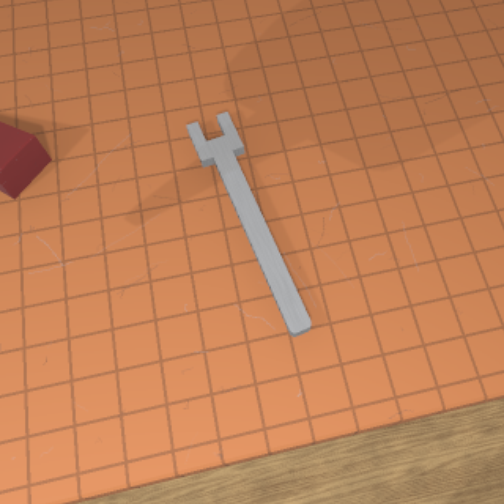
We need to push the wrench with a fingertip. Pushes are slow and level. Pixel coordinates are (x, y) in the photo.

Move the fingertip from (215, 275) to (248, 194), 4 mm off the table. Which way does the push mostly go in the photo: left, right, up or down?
up

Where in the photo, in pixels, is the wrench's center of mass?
(246, 208)

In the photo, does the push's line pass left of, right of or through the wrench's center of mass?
Through it

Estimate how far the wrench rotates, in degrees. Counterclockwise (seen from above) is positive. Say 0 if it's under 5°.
0
